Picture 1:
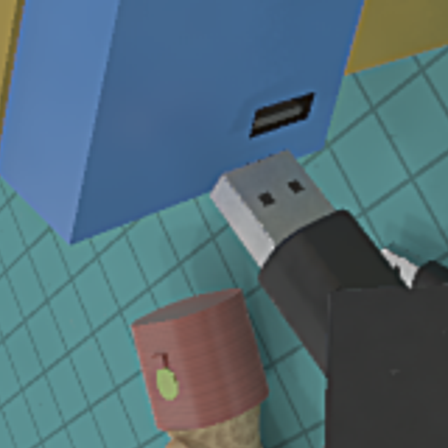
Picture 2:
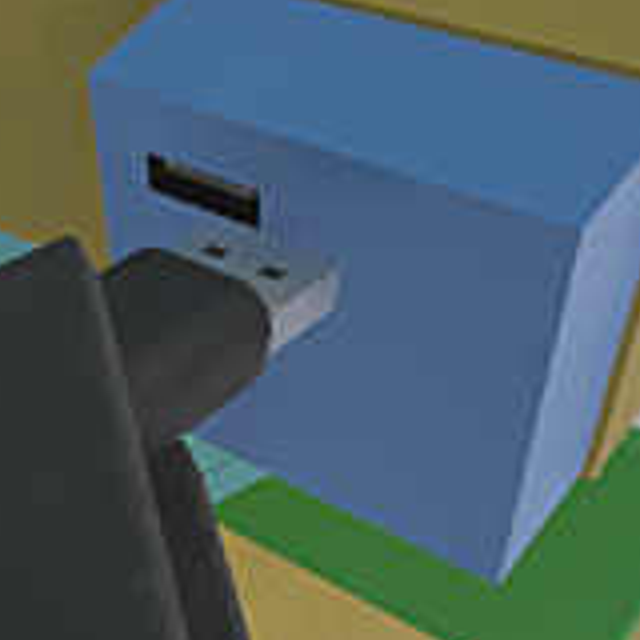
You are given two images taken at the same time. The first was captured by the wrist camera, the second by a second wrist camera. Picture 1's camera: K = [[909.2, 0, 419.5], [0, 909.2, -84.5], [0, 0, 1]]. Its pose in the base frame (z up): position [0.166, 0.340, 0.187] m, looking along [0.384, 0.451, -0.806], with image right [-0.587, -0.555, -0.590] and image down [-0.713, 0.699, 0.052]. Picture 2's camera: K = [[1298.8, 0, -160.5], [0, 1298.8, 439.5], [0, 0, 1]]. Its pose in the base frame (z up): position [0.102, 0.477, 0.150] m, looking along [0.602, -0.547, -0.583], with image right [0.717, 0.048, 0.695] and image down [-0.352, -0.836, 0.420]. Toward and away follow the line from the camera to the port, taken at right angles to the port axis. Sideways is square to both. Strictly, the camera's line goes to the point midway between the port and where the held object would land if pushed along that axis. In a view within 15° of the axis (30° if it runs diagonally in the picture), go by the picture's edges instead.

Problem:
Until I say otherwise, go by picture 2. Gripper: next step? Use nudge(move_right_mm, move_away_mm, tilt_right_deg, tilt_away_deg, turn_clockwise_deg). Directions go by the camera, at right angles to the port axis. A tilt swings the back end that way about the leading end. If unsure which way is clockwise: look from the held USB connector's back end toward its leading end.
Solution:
nudge(-9.1, 7.9, 10, 15, 1)
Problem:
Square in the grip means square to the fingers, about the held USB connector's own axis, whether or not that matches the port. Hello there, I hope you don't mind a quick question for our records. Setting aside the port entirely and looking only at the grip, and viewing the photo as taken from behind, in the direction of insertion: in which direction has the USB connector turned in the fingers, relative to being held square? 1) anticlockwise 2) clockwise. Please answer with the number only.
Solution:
2
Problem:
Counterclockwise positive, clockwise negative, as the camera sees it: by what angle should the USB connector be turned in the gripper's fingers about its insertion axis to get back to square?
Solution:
17°
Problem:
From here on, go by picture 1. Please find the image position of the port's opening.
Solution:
[283, 114]
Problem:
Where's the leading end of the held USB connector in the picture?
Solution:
[249, 170]
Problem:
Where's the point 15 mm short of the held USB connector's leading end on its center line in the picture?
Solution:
[316, 260]
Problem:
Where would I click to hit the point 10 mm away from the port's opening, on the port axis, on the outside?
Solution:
[331, 148]
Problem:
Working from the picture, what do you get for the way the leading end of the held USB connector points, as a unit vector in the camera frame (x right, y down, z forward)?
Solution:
[-0.64, -0.64, 0.42]
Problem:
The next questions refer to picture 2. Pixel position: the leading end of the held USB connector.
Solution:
[275, 261]
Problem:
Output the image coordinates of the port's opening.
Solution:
[201, 190]
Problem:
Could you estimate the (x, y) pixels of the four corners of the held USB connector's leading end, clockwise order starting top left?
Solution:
[219, 215], [345, 261], [334, 308], [212, 261]
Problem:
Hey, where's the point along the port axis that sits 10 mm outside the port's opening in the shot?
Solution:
[138, 256]
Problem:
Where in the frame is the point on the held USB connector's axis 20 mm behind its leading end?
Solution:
[136, 354]
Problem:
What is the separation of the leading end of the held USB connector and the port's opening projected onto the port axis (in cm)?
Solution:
0.65 cm
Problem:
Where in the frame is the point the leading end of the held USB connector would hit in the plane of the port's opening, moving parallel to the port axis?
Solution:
[317, 215]
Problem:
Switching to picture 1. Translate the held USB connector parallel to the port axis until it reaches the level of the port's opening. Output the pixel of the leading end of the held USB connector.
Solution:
[218, 146]
